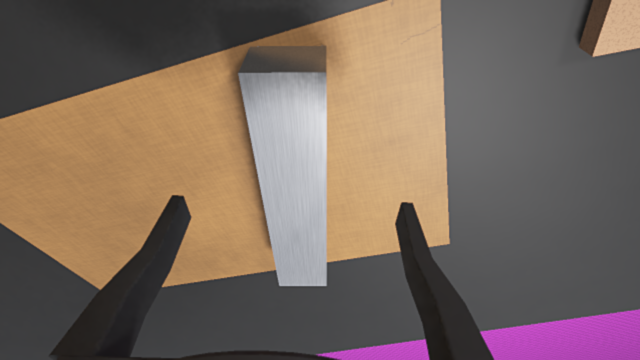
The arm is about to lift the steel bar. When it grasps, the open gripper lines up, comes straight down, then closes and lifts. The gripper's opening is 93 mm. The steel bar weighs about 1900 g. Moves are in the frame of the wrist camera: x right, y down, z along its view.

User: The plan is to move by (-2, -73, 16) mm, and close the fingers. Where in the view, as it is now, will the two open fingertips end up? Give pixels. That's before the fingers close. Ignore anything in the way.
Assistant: (196, 56) and (385, 63)

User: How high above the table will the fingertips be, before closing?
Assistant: 16 mm

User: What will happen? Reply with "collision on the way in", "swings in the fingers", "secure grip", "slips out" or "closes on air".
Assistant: swings in the fingers

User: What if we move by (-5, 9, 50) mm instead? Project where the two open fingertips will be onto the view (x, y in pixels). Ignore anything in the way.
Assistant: (213, 215) and (369, 219)

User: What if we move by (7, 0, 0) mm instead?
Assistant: (204, 207) and (414, 213)

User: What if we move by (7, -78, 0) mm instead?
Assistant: (204, 31) and (413, 38)

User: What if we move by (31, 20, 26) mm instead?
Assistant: (268, 241) and (445, 246)

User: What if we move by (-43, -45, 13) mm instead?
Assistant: (110, 111) and (303, 117)

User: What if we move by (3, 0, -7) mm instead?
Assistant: (189, 208) and (409, 215)

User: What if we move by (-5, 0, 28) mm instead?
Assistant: (200, 202) and (376, 208)

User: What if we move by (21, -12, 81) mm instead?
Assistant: (266, 179) and (400, 183)
